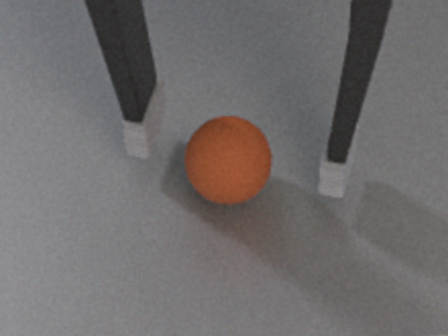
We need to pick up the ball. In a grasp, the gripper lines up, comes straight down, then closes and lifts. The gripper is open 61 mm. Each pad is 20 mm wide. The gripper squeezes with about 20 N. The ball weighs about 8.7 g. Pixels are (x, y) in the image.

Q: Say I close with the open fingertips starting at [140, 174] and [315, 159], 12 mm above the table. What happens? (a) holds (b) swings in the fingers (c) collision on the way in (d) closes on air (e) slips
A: a
